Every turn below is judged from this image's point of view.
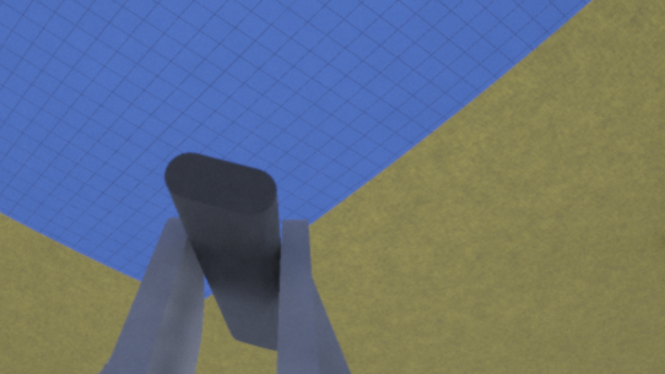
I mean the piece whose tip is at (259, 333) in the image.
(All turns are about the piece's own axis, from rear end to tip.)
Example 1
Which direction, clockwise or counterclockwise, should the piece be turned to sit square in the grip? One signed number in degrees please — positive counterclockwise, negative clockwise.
15
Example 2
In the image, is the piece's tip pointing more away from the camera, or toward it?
Away
